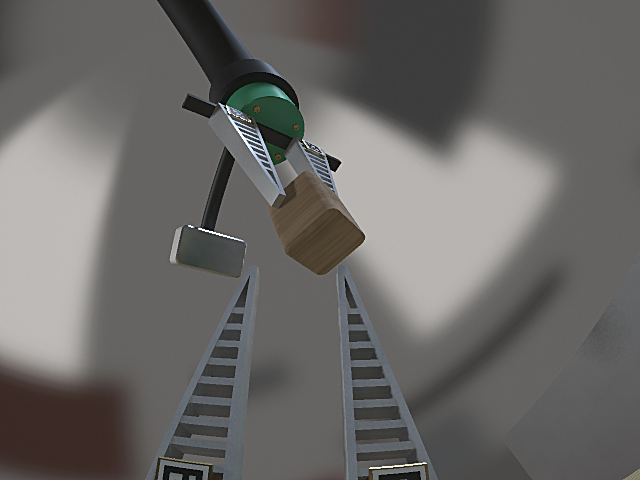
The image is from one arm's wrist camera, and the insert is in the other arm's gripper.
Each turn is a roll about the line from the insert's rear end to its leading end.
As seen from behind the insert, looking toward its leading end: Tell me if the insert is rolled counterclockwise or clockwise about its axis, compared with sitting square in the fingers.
Counterclockwise

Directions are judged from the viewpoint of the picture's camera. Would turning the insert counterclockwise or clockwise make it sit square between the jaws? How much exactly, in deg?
18° counterclockwise
